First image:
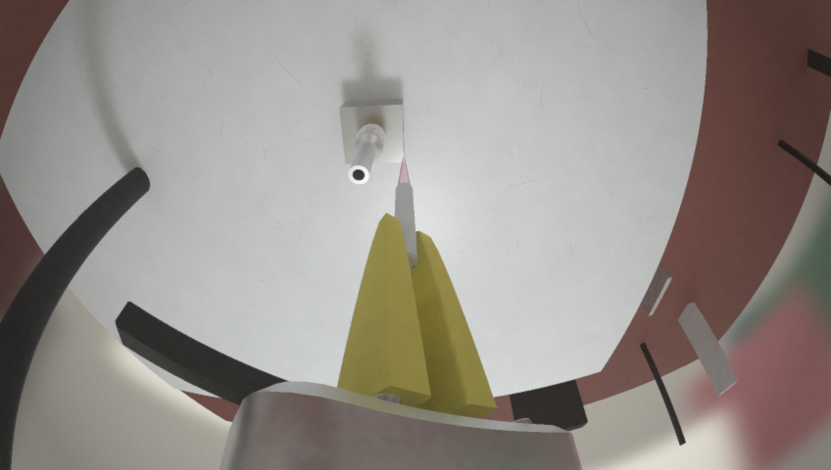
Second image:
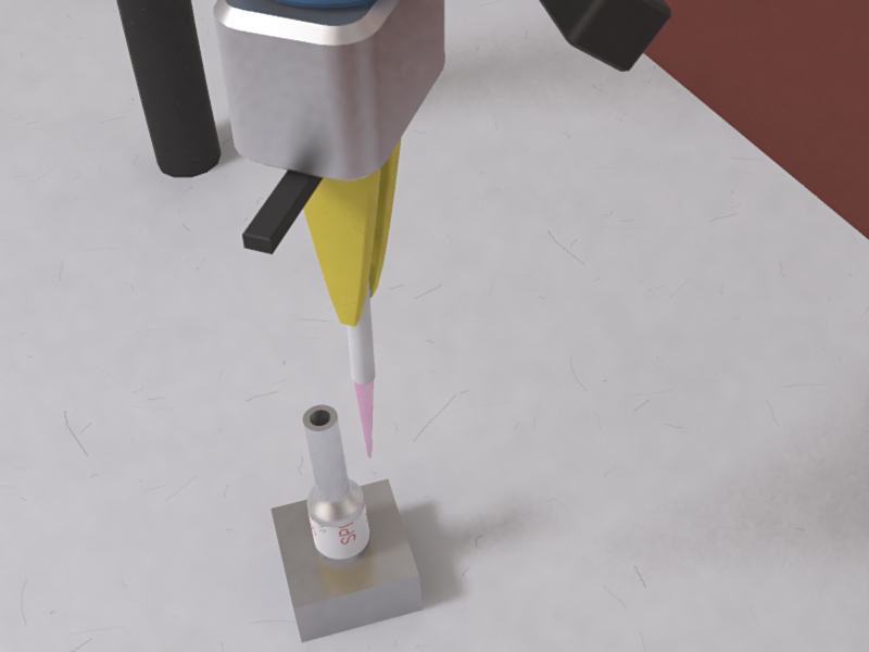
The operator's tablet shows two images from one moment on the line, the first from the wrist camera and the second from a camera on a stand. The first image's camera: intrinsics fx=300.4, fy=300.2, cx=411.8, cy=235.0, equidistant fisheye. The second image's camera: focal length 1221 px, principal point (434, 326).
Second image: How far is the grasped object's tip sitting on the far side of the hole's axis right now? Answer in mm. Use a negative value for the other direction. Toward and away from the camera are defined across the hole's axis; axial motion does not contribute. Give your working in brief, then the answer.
The second image: tip at (369, 456), hole at (320, 417)
The first image: tip at (403, 157), hole at (358, 174)
Let g be the gap along the axis, d the offset away from the second image's camera, and s the offset to the right in the second image
s ≈ 18.0 mm
In the second image it looks -19.5 mm out along the axis: 0.67 g + 0.74 d - 0.02 s = -19.5
In the first image it looks 25.0 mm across the axis (right is positive): -0.96 d - 0.29 s = 25.0
Solving: g = 6.2 mm, d = -31.5 mm
Answer: -31.5
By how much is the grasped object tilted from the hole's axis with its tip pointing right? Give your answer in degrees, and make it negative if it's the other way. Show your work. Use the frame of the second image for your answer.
Tip at (369, 456)
50 mm back along its center line: (363, 374)
If it were straight, that would be at (357, 373)
The difference has a component of 5.5 px right
At about 2.6 px/mm, that's 5.5 / 2.6 = 2.1 mm
Its rear end leans asin(2.1 / 50) = 2° that way, so its tip points left
Answer: -2
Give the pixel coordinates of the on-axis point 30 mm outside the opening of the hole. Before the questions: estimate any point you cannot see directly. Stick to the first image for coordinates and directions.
(351, 195)
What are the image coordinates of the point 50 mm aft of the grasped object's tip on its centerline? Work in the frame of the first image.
(404, 191)
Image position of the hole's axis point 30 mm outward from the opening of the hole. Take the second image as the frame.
(311, 370)
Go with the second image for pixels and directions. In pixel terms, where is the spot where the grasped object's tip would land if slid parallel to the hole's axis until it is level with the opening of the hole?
(371, 466)
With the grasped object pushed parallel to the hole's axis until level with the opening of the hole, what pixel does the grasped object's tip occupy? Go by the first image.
(403, 154)
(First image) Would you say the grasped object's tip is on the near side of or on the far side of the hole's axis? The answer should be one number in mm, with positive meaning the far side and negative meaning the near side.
-22.6
